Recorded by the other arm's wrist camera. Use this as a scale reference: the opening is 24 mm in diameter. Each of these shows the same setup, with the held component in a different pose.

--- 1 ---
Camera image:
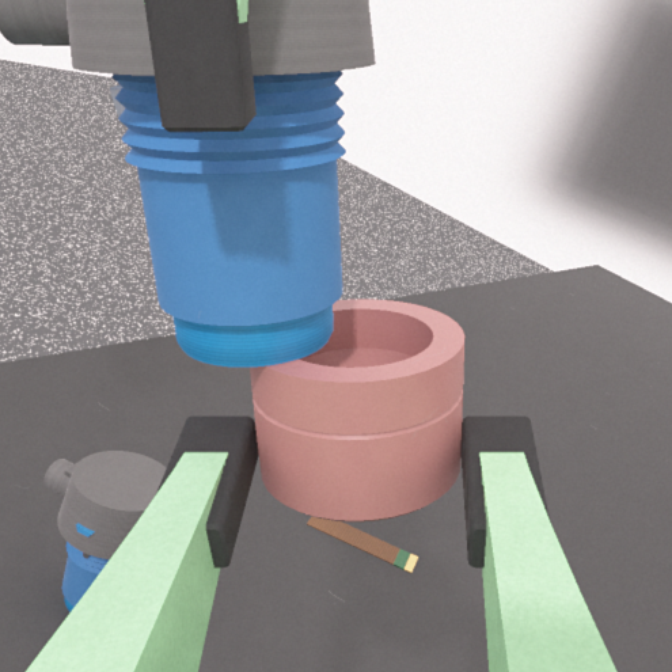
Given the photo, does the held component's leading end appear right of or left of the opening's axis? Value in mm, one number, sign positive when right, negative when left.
-15.3
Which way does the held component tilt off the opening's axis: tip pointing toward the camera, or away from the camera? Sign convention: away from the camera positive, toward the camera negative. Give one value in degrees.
0
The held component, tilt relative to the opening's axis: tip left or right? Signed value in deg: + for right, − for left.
0
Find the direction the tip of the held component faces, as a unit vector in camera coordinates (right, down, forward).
[0.00, 0.89, 0.46]
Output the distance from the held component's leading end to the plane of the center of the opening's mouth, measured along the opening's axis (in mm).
0.1 mm

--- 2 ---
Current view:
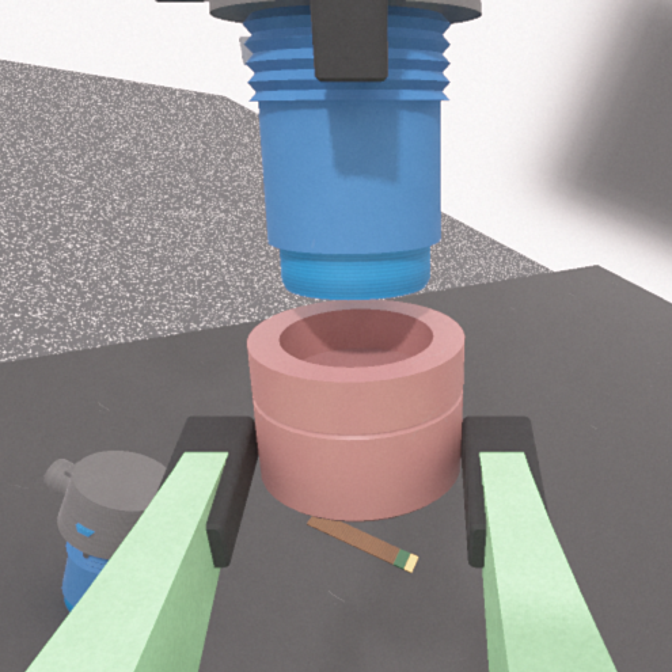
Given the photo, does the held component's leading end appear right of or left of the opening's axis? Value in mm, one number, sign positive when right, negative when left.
0.3
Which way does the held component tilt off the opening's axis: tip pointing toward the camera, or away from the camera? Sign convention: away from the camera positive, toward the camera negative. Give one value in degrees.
-7
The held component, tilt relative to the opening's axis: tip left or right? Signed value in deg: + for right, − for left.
0
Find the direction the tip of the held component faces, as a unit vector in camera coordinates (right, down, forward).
[0.00, 0.94, 0.35]
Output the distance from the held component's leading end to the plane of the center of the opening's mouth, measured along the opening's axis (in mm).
5.8 mm

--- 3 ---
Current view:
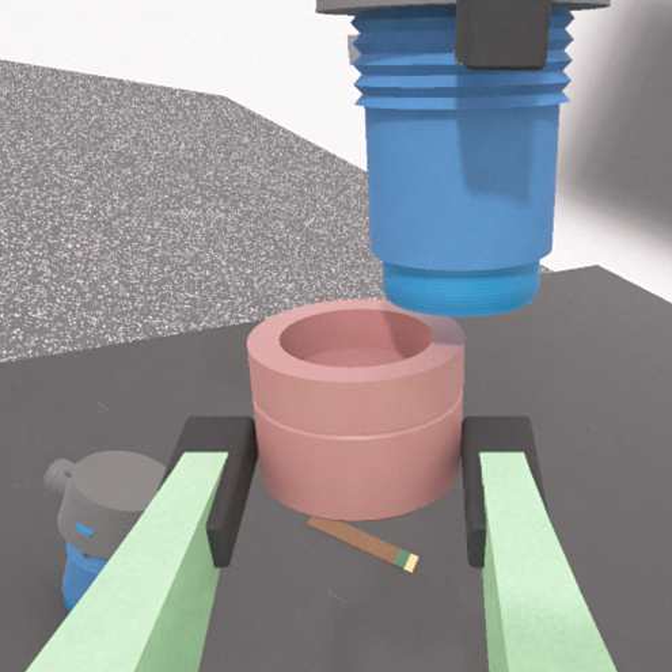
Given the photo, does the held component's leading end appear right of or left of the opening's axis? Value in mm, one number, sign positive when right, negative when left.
16.1
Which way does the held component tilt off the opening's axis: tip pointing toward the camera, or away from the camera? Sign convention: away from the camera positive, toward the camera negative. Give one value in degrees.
-3
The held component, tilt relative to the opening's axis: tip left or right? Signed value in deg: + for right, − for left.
1
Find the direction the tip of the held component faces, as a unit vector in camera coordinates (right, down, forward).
[0.02, 0.91, 0.41]
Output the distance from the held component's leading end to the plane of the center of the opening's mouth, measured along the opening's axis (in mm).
6.5 mm

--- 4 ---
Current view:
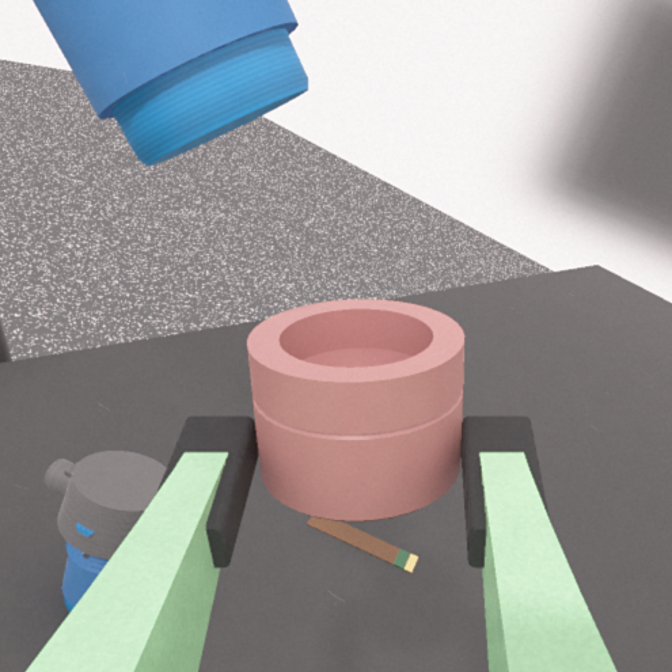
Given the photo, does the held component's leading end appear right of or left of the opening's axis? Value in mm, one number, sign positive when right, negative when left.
-15.7
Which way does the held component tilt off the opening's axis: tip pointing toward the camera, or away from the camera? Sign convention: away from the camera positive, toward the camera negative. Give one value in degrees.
-9
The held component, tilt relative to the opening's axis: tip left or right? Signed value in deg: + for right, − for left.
23
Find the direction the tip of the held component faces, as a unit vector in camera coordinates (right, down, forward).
[0.41, 0.84, 0.35]
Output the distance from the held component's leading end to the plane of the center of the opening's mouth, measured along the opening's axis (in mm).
32.0 mm
